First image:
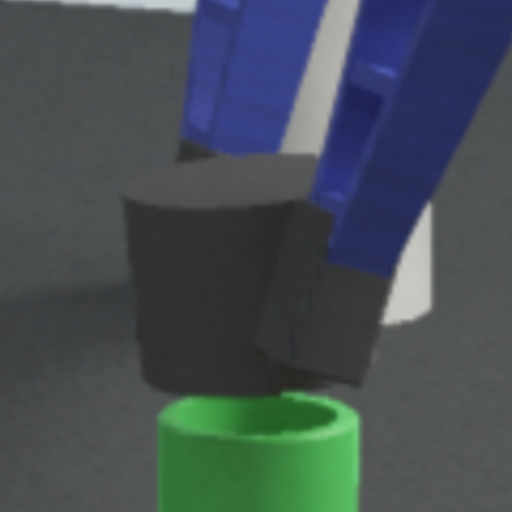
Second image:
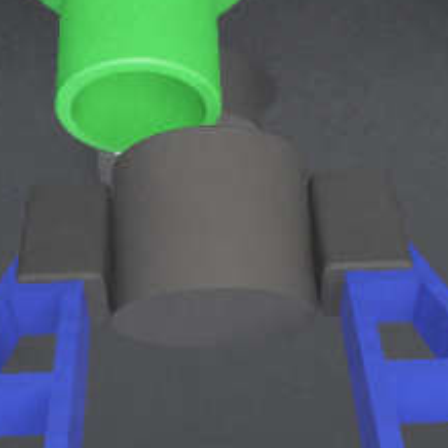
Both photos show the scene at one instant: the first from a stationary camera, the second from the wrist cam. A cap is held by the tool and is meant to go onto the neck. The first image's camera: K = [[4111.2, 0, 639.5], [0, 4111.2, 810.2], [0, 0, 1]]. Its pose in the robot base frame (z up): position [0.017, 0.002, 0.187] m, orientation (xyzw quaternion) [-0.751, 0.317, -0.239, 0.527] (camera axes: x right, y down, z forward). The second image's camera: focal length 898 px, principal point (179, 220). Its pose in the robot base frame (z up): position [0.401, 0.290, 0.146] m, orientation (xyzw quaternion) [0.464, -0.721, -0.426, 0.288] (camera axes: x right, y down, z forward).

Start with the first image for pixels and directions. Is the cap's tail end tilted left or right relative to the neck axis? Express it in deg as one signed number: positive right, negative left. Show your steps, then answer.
Leading end at (259, 367)
20 mm back along its center line: (241, 183)
If it were straight, that would be at (258, 182)
The difference has a component of 17.0 px left
At about 9.52 px/mm, that's 17.0 / 9.52 = 1.8 mm
Its tail end leans asin(1.8 / 20) = 5° that way, so its leading end points right
So: -5

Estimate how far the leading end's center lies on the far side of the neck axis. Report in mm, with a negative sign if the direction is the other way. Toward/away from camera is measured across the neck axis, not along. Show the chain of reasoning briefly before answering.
The first image: leading end at (259, 367), neck at (257, 414)
The second image: leading end at (208, 170), neck at (138, 112)
Let g be the gap along the axis, d the offset away from the first image's camera, and s the offset to the right in the first image
s ≈ 0.2 mm
In the first image it looks 5.1 mm out along the axis: 0.97 g + 0.24 d = 5.1
In the second image it looks 9.2 mm across the axis (right is positive): -0.96 d + 0.27 s = 9.2
Solving: g = 7.6 mm, d = -9.5 mm
So: -9.5

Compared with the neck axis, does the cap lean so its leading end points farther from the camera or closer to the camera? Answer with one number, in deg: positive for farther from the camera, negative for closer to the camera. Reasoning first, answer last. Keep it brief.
If it were straight, the cap would be seen about 77° from end-on
It's seen about 75° from end-on
Its tail end leans 77 - 75 = 2° closer to the camera, so its leading end points farther from the camera
So: 2

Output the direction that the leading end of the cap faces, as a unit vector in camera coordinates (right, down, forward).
[0.06, 0.93, 0.36]

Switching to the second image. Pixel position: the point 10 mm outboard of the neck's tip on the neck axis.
(138, 177)

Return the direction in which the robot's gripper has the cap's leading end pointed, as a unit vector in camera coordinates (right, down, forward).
[-0.02, -0.92, 0.39]

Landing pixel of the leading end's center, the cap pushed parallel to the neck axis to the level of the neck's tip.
(206, 122)

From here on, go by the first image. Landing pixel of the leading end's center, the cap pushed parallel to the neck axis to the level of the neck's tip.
(260, 436)
